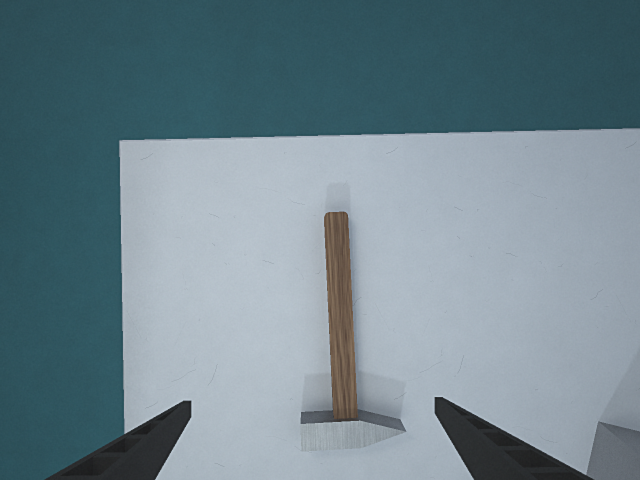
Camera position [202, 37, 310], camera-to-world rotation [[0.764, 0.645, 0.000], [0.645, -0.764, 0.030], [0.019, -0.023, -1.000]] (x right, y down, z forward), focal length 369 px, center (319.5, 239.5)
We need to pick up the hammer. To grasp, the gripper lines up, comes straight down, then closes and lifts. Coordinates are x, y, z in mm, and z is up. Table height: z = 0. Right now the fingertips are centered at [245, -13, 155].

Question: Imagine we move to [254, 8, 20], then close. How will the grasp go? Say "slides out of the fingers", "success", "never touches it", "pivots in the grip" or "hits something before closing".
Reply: never touches it
